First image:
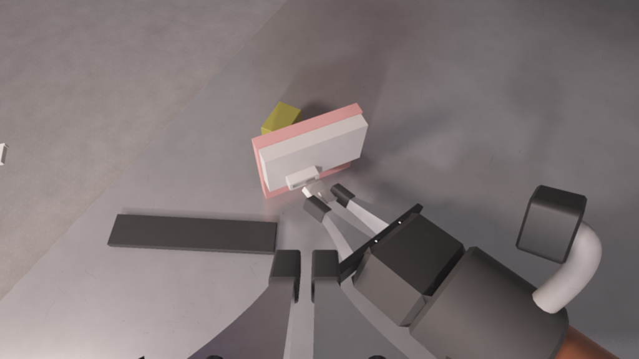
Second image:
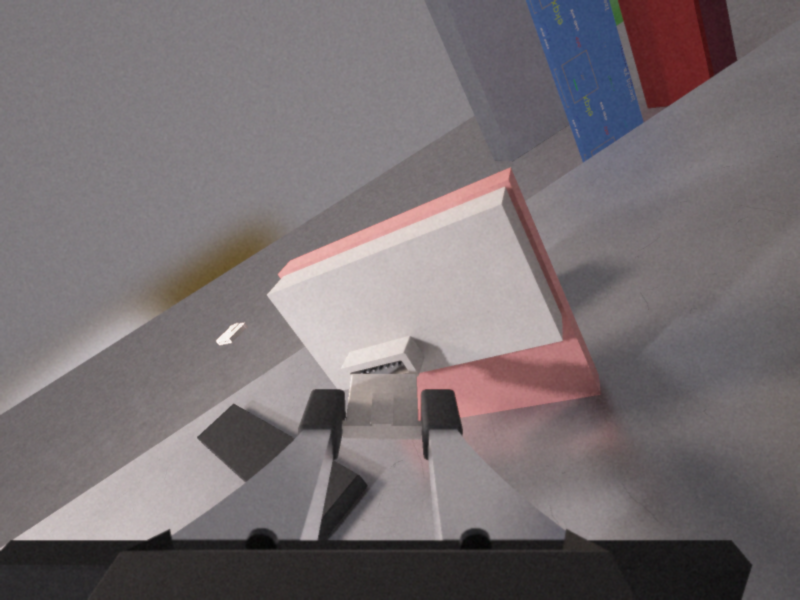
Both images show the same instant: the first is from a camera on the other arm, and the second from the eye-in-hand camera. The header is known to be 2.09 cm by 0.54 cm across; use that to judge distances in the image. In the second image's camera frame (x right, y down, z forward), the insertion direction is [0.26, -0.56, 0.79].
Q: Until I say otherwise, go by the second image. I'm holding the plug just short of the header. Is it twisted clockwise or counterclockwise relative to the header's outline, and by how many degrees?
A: Clockwise, 29 degrees.
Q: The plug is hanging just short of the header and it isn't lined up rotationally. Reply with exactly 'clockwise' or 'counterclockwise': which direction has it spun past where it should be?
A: clockwise
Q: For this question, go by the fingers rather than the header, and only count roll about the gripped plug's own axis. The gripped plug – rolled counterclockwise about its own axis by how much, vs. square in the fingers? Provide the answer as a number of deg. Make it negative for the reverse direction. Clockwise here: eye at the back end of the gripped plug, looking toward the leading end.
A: 0
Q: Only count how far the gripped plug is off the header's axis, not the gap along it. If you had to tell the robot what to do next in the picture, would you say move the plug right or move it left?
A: I'd say move it left.
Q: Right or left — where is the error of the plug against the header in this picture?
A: Right
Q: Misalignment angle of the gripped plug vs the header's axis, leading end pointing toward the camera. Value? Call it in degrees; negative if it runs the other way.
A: -6
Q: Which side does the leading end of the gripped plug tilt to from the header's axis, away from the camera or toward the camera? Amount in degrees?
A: Away, 6°
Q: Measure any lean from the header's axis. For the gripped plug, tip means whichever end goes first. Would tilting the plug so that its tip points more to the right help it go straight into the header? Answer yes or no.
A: yes
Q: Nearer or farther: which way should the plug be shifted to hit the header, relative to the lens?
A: Farther
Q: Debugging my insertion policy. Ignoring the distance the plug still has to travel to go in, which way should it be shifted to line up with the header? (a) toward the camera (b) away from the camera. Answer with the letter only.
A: b
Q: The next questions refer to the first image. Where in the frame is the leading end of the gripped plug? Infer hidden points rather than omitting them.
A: x=311, y=184
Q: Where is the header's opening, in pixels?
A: x=304, y=182
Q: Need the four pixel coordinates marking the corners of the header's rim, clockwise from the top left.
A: x=292, y=185, x=316, y=176, x=316, y=179, x=292, y=188
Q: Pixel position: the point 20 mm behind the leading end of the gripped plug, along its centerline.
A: x=326, y=203
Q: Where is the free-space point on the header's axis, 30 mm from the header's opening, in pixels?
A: x=320, y=213
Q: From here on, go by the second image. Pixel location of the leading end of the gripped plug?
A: x=384, y=379
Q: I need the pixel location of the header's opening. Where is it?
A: x=378, y=372
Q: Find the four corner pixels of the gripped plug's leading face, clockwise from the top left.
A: x=351, y=373, x=416, y=373, x=416, y=385, x=352, y=385
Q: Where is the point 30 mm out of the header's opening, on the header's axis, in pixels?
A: x=346, y=446
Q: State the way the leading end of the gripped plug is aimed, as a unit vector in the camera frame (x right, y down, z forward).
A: [0.00, -0.55, 0.83]
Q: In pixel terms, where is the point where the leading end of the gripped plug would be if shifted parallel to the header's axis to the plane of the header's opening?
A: x=388, y=370
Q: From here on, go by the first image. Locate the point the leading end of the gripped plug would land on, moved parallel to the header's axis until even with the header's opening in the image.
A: x=309, y=180
